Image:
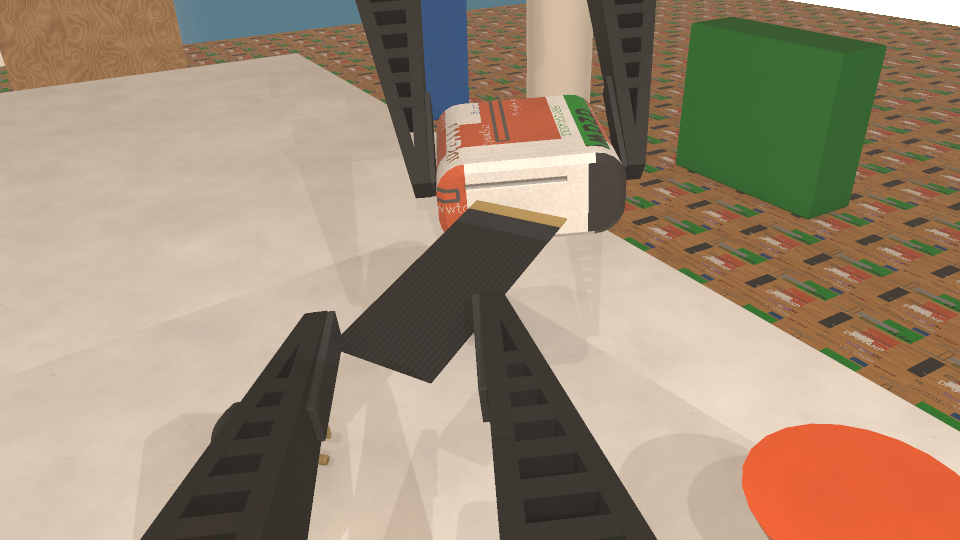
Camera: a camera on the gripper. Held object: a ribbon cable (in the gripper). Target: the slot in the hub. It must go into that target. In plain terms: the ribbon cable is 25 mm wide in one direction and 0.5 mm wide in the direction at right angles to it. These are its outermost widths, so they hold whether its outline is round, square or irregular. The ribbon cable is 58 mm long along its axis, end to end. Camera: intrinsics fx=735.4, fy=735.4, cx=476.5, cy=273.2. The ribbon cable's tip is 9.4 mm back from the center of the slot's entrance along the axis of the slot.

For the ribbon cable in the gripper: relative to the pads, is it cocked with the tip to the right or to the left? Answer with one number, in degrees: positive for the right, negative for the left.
+34.3
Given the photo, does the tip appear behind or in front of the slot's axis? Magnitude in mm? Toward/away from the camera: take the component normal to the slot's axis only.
2.6 mm behind
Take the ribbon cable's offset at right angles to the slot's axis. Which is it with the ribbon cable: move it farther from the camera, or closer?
Move it closer to the camera, 2.6 mm.
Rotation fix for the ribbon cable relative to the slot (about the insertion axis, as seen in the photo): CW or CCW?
CW
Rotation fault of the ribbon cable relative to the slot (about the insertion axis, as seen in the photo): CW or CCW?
CCW
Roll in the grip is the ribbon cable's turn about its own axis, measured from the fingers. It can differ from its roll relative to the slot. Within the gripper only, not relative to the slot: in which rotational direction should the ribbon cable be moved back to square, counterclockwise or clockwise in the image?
Clockwise
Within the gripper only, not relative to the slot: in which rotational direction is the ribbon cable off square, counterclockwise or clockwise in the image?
Counterclockwise
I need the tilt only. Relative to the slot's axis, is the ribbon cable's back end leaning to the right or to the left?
left
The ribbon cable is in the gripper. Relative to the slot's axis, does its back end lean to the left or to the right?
left
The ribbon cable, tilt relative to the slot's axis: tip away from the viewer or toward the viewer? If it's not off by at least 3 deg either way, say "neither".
neither
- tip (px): (520, 209)
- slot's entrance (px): (516, 183)
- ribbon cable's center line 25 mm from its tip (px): (467, 267)
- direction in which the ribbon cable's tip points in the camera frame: [0.51, -0.57, 0.64]
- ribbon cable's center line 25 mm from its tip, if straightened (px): (531, 262)
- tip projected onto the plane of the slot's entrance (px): (516, 192)
